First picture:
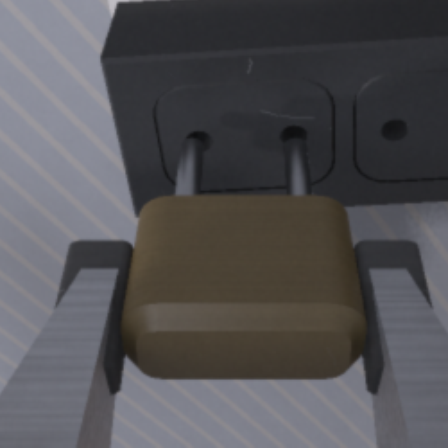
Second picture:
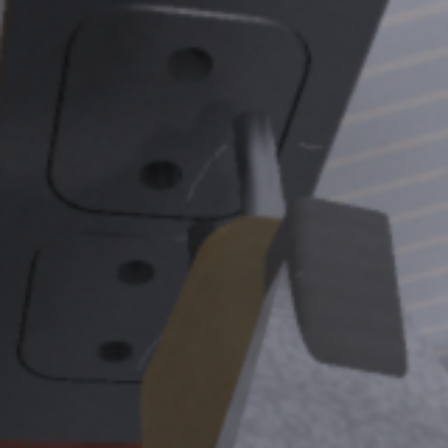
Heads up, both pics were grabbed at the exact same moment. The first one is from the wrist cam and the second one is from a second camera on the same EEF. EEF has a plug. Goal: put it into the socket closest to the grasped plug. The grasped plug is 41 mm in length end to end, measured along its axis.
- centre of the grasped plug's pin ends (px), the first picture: (243, 145)
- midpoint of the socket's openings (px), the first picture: (246, 138)
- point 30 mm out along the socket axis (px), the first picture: (247, 263)
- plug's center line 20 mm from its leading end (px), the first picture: (243, 230)
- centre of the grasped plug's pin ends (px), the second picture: (226, 177)
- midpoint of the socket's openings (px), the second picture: (174, 122)
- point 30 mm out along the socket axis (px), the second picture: (188, 339)
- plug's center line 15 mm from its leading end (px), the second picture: (238, 284)
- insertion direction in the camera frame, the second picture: [-0.10, -0.63, 0.77]
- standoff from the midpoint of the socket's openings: 8.2 mm
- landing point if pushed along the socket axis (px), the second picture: (221, 126)
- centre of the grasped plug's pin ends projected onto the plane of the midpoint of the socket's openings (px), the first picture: (243, 116)
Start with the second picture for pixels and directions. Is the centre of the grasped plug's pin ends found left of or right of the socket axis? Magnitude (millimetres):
5.6 mm right
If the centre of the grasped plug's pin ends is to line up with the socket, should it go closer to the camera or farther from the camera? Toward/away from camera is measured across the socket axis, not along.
closer
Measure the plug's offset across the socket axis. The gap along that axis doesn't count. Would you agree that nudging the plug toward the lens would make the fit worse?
No
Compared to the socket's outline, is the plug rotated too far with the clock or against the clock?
with
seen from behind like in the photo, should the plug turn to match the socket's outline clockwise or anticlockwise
anticlockwise
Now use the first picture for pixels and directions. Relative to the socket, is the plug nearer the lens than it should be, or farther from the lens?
Nearer
